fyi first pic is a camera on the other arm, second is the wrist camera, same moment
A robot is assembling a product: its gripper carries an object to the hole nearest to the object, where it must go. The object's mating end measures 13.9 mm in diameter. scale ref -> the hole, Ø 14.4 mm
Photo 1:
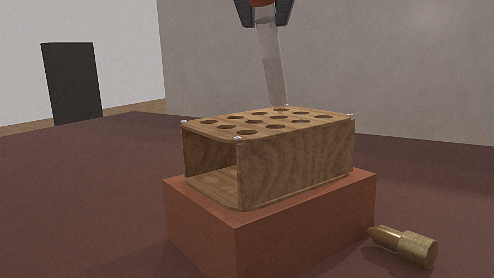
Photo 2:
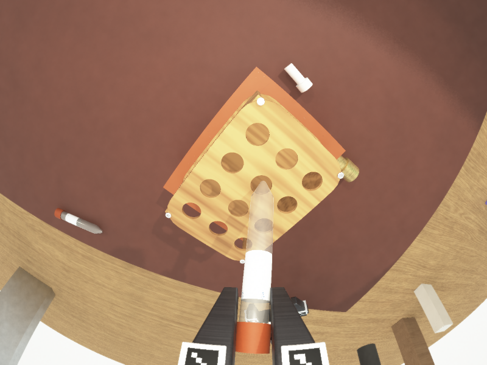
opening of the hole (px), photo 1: (278, 117)
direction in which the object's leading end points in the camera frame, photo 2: [0.08, -0.78, 0.63]
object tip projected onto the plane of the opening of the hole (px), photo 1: (280, 116)
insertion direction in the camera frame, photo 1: [0.04, 0.97, 0.25]
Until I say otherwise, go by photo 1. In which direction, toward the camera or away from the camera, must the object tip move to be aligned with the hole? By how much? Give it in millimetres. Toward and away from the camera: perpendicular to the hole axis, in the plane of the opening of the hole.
3.2 mm toward
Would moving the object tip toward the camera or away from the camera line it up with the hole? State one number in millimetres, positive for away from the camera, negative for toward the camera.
-3.2
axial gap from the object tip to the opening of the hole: 2.8 mm
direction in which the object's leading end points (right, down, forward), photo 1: [0.19, 0.79, 0.58]
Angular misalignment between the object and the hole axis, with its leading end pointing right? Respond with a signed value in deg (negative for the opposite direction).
7
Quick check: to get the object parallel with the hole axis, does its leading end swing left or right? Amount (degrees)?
7° left
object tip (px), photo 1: (280, 112)
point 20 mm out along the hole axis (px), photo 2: (262, 201)
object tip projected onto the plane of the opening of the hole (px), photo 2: (263, 180)
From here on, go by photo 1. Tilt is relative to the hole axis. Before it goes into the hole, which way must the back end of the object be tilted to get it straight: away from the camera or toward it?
The back end must be tilted 23° away from the camera.
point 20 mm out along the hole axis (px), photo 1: (278, 91)
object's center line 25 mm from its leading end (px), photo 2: (261, 215)
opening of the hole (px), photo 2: (261, 185)
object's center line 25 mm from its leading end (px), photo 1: (276, 84)
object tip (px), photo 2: (263, 182)
